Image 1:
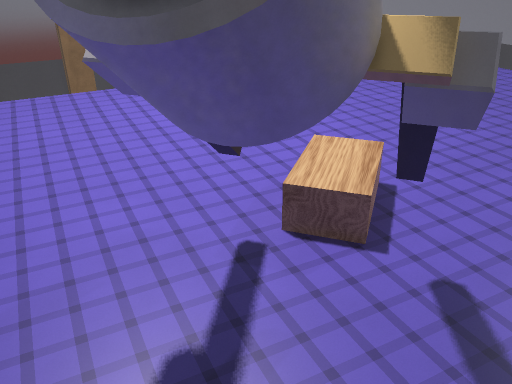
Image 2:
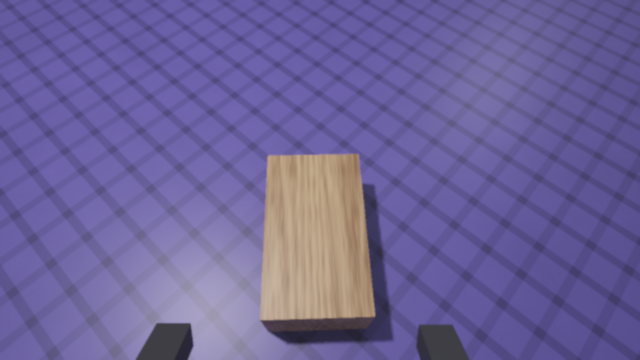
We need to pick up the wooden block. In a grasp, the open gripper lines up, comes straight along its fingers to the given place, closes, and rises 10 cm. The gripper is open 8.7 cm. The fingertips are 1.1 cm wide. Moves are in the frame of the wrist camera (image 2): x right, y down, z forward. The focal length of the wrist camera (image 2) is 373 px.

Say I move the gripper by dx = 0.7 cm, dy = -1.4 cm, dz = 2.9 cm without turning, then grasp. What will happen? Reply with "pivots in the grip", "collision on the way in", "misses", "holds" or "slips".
misses

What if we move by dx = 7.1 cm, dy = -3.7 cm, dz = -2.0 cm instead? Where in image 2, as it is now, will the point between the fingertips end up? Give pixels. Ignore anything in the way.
[515, 248]

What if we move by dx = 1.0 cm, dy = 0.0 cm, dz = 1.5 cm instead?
[329, 319]

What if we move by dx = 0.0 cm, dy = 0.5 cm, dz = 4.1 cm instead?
[308, 309]

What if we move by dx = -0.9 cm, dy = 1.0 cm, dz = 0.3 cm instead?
[283, 355]

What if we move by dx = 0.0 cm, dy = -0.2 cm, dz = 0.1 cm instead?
[305, 327]

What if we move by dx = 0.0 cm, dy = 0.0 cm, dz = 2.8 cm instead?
[307, 309]
